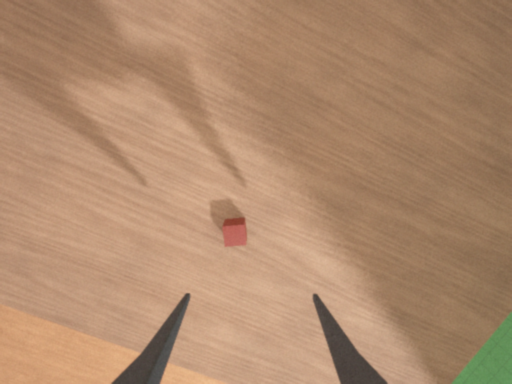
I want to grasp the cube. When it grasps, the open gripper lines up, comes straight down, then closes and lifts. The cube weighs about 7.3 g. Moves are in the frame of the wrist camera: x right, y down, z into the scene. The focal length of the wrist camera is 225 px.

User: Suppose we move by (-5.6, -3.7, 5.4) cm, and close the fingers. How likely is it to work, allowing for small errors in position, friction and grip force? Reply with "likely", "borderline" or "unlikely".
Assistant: unlikely

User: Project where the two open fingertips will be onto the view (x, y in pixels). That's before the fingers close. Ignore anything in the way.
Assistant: (147, 230) and (239, 231)

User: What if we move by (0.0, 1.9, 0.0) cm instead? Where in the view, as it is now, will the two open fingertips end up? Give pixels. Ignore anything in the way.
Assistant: (190, 321) and (312, 322)

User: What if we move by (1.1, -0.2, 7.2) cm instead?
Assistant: (221, 260) and (305, 261)

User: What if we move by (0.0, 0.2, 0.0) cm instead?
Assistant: (190, 297) and (312, 298)

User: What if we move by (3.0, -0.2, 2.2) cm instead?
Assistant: (235, 280) and (343, 281)

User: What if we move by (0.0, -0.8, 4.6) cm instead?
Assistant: (205, 262) and (299, 263)

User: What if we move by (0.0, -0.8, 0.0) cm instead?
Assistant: (189, 284) and (312, 284)

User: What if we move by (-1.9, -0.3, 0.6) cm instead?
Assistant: (166, 287) and (284, 287)
